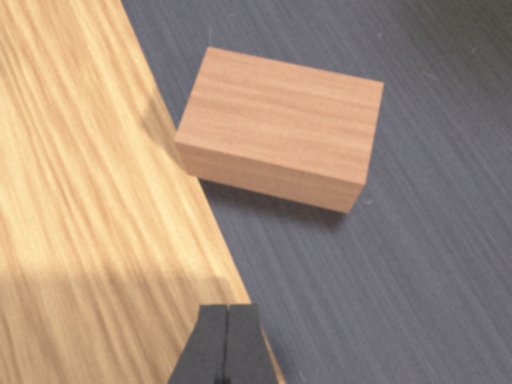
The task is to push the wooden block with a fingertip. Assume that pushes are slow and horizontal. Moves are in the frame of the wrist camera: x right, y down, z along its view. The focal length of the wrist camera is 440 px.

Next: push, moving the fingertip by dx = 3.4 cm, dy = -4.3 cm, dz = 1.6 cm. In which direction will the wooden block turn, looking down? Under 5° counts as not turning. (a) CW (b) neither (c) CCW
c

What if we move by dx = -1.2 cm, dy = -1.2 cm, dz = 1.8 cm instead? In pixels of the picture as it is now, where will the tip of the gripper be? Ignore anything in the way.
(199, 262)

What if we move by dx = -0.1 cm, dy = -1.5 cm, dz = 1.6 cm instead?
(230, 257)
